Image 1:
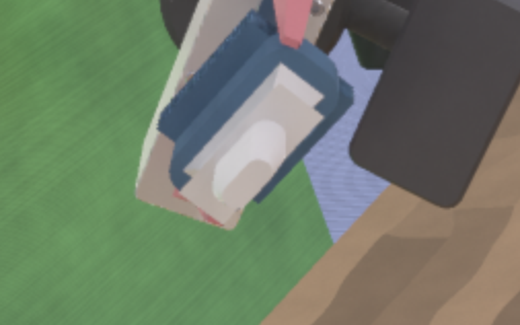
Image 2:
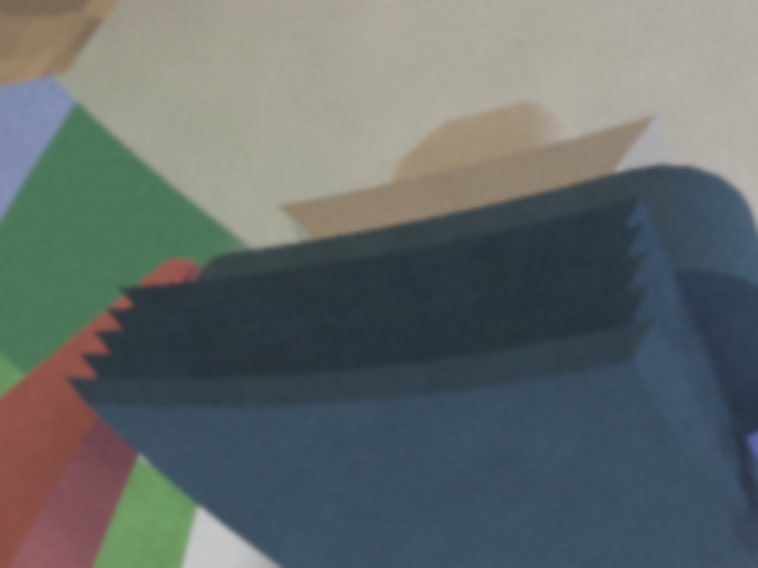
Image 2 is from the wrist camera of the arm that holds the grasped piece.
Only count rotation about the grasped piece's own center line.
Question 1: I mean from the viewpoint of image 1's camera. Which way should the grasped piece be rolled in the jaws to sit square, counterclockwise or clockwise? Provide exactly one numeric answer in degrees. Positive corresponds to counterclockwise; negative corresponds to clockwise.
18
